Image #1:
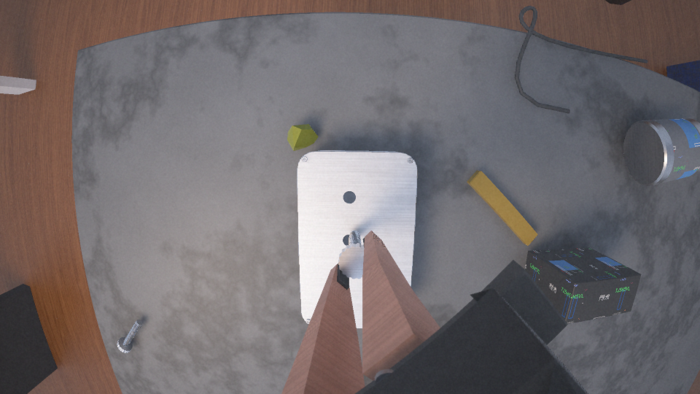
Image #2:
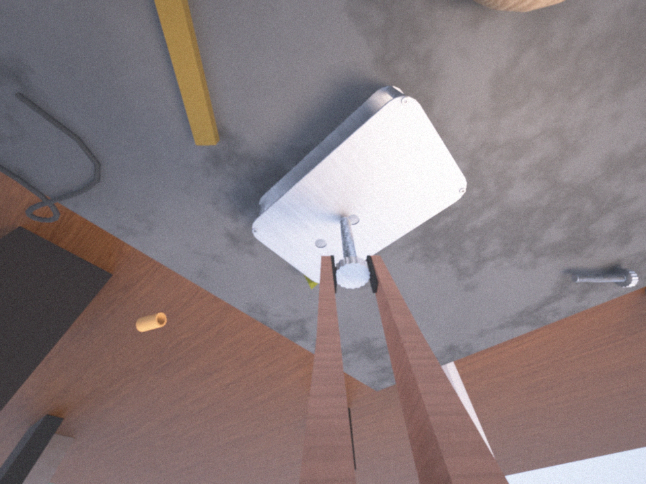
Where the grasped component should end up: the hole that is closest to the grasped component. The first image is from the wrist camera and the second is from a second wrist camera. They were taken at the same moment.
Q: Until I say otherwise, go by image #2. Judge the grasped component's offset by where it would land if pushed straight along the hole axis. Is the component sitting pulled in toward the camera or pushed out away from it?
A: Pulled in toward the camera, 1.4 mm.
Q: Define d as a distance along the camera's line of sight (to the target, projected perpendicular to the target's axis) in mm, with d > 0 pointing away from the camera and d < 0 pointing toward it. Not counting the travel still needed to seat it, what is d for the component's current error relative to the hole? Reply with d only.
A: -1.4
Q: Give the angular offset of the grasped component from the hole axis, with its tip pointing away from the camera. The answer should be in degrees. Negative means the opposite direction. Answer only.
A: 1
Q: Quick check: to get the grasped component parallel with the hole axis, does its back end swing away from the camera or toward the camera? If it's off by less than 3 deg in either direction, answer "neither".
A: neither
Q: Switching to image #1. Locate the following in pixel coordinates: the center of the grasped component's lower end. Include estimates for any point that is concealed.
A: [354, 235]
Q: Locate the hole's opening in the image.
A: [348, 240]
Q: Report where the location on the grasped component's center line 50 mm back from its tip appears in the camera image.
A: [355, 259]
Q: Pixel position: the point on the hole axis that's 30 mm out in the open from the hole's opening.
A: [347, 254]
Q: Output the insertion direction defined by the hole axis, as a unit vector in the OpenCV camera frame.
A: [0.03, -0.16, 0.99]
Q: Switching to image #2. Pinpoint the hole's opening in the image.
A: [353, 219]
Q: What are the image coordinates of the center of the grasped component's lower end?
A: [345, 221]
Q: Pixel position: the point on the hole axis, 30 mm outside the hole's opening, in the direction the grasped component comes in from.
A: [358, 245]
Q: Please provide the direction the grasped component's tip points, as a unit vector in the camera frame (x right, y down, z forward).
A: [-0.01, -0.59, 0.81]
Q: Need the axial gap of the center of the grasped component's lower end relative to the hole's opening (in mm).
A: 2.2 mm
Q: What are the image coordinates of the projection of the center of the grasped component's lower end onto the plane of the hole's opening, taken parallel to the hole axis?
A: [344, 219]
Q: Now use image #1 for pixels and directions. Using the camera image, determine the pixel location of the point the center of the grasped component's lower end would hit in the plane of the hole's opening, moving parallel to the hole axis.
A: [354, 234]
